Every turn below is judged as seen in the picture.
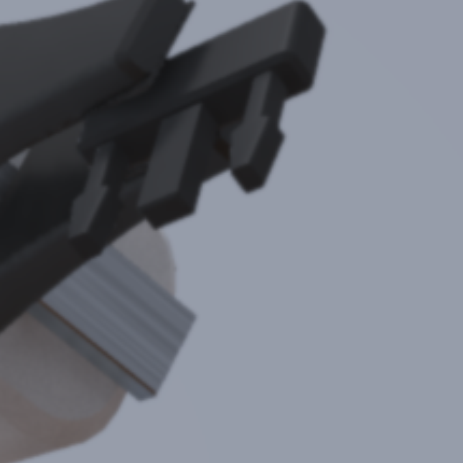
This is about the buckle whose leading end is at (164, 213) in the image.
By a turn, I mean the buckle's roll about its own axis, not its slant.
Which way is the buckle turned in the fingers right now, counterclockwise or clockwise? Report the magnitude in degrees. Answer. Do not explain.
clockwise, 13°
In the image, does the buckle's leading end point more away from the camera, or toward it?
toward
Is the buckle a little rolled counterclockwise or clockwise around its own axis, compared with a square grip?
clockwise
